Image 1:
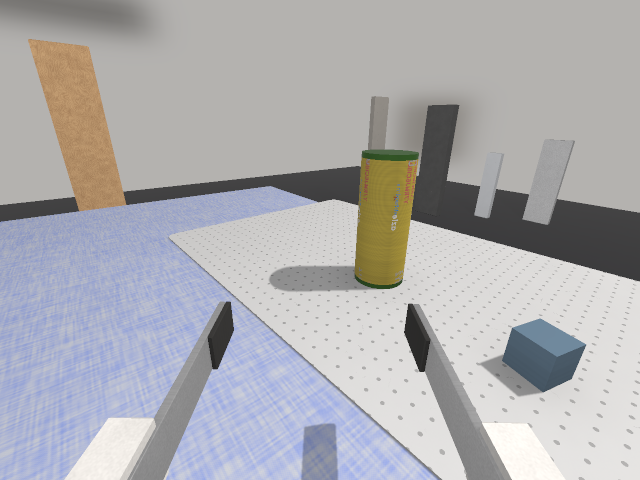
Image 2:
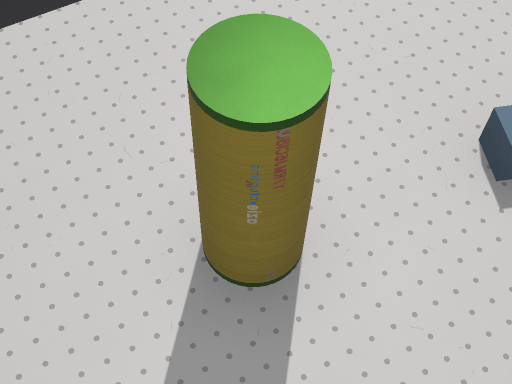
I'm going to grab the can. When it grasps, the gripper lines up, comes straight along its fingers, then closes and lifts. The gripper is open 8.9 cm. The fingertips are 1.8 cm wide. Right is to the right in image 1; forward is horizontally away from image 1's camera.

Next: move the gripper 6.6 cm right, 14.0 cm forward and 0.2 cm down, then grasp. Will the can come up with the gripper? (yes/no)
no

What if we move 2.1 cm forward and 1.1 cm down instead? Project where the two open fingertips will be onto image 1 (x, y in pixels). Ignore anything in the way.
[243, 309] and [394, 311]

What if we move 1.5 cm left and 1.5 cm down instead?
[207, 339] and [374, 341]
